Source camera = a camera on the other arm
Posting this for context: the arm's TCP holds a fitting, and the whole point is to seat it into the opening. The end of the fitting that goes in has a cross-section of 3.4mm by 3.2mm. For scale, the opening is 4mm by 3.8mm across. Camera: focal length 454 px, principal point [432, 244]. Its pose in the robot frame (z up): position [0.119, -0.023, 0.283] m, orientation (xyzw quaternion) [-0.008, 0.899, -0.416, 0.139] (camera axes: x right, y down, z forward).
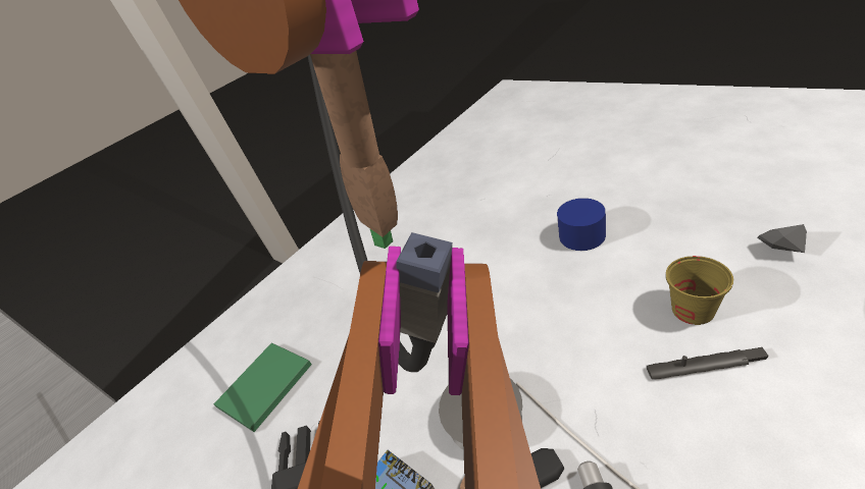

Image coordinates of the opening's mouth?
[425, 250]
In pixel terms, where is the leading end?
[383, 241]
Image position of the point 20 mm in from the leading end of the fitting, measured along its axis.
[360, 156]
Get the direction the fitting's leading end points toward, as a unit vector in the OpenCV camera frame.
[0.08, 0.61, 0.79]
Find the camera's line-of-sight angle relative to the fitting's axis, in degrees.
39
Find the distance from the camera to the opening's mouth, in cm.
8.1 cm
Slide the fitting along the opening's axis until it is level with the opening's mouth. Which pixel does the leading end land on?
[384, 246]
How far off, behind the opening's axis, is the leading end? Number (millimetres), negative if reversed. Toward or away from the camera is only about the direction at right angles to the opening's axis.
1.3
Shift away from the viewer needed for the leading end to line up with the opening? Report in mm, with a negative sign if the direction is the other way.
-1.3
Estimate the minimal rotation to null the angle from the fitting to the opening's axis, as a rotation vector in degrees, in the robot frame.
[7, -5, 2]
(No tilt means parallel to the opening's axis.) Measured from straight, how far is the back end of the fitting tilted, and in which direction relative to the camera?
6°, toward the camera
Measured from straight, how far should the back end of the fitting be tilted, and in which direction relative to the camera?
6°, away from the camera
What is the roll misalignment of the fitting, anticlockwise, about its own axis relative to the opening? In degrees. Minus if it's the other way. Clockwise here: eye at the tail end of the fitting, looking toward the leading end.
-23
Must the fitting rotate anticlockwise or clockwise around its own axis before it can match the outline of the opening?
anticlockwise
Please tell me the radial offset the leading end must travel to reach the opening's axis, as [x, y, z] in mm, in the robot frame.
[-7.2, -0.2, -2.0]
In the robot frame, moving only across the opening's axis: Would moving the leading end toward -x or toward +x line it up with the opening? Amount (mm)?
7.2 mm -x
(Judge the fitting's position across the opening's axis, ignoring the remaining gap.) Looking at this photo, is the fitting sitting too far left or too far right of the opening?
It's sitting too far left.
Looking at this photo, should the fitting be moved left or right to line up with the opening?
It should be moved right.
